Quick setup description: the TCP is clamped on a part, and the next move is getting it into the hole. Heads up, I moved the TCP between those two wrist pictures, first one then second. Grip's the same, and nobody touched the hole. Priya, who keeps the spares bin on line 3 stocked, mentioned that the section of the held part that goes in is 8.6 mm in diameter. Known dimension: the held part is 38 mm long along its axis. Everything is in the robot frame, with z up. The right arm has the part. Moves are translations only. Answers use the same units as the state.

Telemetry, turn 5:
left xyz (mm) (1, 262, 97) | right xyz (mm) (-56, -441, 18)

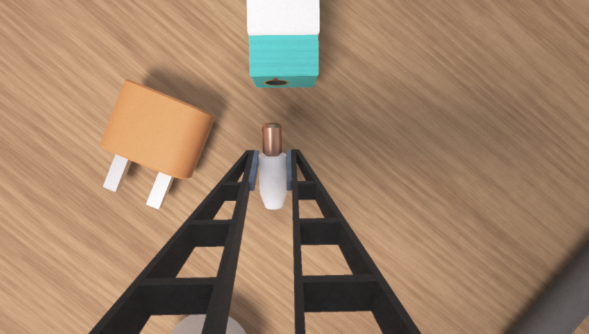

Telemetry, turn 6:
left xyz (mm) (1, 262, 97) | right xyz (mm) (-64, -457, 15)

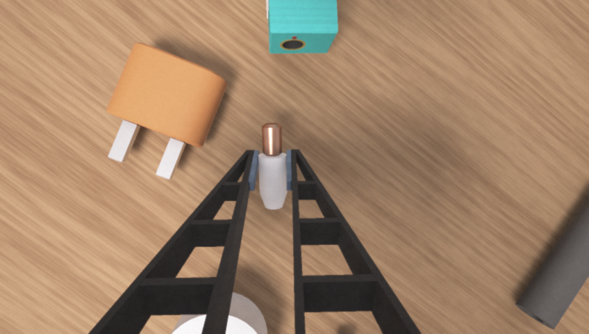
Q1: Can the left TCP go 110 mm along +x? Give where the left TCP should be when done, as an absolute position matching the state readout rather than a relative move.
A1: (111, 262, 97)
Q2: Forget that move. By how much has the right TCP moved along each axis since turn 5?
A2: (-8, -16, -3)
